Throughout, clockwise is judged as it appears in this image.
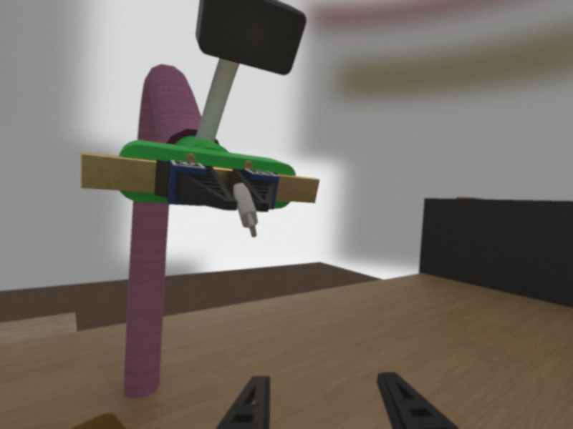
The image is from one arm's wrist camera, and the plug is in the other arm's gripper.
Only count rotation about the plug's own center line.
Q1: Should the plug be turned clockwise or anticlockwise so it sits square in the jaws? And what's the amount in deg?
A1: Clockwise, 24 degrees
